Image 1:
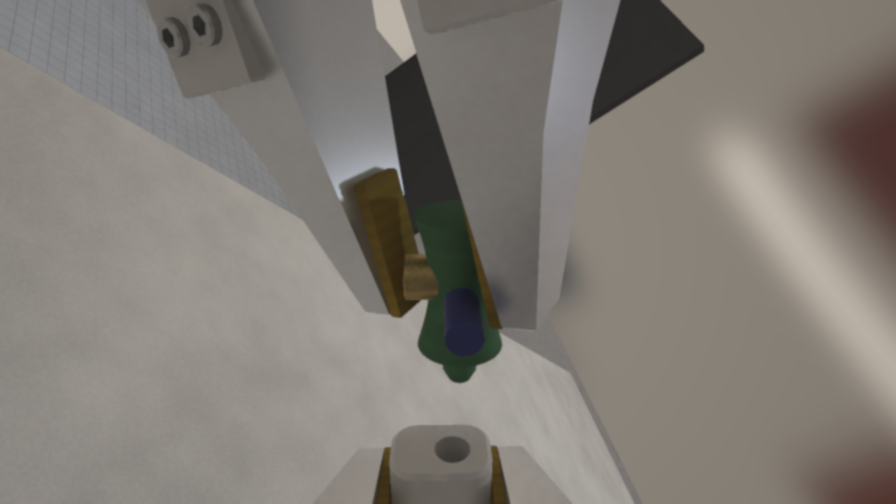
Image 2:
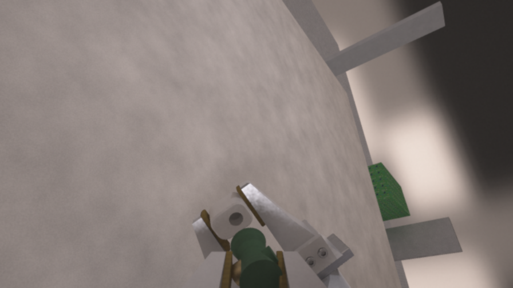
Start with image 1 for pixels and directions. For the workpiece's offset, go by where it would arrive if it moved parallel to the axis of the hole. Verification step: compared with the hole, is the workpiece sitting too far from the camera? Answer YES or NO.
NO
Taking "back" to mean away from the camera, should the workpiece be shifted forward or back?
back
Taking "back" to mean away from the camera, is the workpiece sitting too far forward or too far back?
too far forward
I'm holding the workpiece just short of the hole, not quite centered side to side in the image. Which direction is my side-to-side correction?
Leftward.
